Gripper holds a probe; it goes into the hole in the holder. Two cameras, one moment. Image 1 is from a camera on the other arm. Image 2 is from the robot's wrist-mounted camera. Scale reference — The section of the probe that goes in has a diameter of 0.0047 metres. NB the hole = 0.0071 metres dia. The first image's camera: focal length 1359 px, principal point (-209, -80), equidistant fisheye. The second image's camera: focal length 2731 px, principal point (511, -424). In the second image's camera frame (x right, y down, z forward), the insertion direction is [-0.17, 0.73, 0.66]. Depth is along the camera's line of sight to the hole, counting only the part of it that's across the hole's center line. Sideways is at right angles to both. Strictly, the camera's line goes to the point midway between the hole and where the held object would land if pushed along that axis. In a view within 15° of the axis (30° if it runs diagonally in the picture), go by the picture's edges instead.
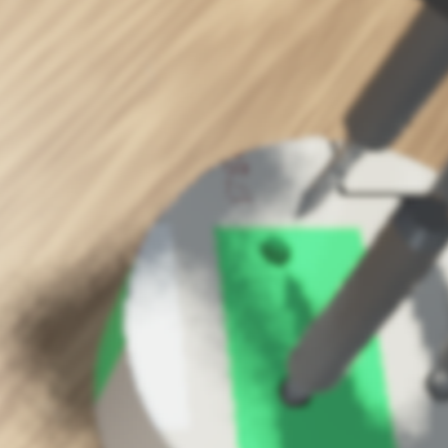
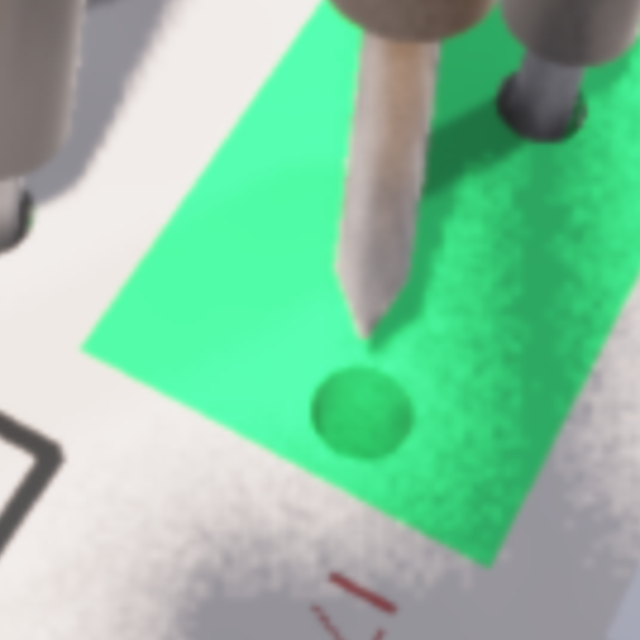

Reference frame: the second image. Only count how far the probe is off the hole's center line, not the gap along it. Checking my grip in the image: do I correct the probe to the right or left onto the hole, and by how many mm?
Right, 1.2 mm
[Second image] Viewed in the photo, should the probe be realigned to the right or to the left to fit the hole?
Right
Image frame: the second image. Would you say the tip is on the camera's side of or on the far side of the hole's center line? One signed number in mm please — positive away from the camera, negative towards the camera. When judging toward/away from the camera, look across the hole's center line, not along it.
-0.9
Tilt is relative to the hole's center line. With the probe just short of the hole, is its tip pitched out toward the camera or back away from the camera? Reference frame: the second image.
Out toward the camera
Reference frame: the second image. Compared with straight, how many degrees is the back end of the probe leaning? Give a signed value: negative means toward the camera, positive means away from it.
+3.1°
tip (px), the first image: (296, 219)
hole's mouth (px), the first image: (276, 251)
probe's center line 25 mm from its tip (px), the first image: (348, 154)
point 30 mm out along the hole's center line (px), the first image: (323, 172)
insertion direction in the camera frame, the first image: [0.01, 0.67, 0.74]
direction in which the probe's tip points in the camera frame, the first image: [-0.08, 0.64, 0.77]
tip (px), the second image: (363, 334)
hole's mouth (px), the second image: (361, 412)
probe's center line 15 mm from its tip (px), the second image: (382, 187)
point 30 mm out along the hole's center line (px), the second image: (429, 153)
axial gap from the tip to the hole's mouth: 10.6 mm
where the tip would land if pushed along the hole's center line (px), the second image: (342, 419)
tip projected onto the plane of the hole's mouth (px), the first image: (280, 246)
